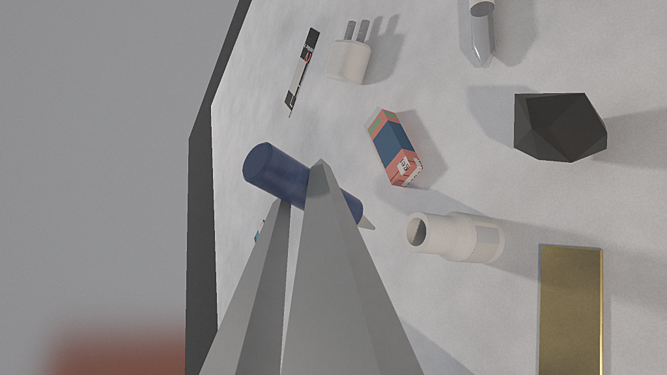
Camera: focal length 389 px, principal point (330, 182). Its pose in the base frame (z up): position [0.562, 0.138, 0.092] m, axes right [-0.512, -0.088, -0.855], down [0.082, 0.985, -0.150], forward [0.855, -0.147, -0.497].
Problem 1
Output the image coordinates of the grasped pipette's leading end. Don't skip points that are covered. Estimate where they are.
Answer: (373, 228)

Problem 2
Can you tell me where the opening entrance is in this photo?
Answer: (416, 231)

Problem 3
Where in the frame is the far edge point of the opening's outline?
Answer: (406, 230)

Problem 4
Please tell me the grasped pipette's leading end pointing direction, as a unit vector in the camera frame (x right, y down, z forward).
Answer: [0.65, 0.40, 0.65]

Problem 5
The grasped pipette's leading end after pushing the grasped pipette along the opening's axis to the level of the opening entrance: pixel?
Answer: (415, 233)

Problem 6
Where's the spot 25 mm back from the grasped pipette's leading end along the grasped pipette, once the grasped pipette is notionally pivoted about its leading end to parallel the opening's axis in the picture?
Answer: (322, 222)

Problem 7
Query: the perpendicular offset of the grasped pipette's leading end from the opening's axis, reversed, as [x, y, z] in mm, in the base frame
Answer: [-0.2, -0.6, 0.0]

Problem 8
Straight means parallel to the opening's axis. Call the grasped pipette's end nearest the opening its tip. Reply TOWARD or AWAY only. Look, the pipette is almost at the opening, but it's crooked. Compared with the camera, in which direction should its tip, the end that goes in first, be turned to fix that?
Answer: TOWARD

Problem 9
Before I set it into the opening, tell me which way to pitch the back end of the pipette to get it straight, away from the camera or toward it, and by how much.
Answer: Away from the camera by 15°

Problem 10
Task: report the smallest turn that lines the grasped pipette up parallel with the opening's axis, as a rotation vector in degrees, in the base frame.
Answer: [-14, 15, 0]

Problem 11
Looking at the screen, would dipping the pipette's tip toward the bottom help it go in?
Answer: No

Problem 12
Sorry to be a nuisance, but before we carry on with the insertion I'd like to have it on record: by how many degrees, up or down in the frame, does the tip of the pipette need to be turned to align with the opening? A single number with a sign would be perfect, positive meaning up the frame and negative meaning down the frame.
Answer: +15°
